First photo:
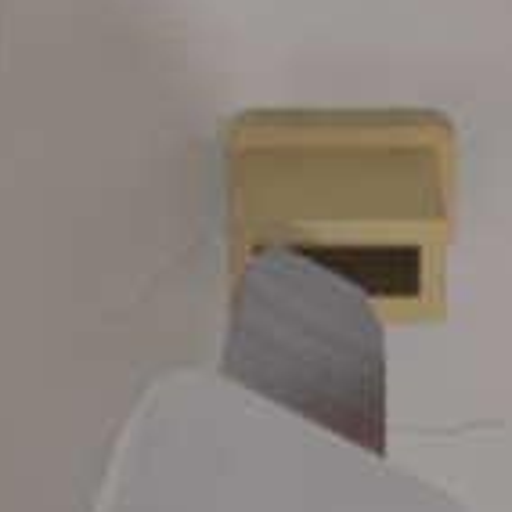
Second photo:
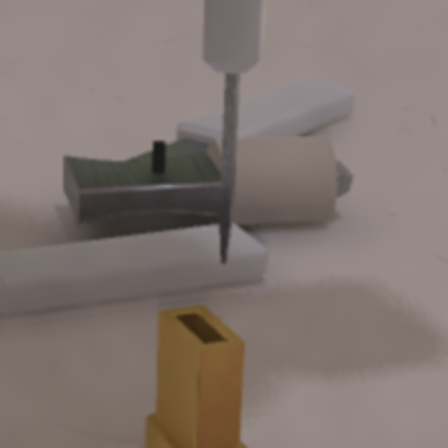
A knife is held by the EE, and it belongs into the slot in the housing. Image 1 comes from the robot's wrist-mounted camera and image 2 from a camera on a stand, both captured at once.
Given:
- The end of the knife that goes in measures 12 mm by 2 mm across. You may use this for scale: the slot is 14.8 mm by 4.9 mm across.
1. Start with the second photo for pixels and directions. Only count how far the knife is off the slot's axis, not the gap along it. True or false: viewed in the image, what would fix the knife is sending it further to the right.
False

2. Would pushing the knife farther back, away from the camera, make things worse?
Yes

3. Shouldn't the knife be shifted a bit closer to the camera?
Yes

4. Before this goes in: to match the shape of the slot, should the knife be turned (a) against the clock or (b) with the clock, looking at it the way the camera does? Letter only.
a

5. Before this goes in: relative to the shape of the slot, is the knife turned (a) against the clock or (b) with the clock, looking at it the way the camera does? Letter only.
b

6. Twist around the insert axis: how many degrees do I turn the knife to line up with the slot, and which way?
29°, counterclockwise
